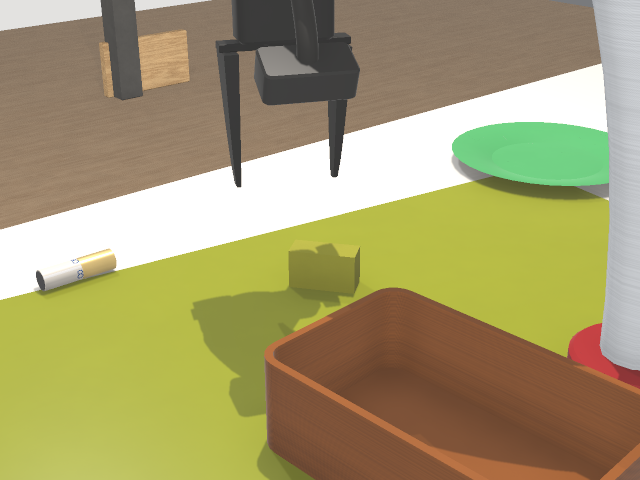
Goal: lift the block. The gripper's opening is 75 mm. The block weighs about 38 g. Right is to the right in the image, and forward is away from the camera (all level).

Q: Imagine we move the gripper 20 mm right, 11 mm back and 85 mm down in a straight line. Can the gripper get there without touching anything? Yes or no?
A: No
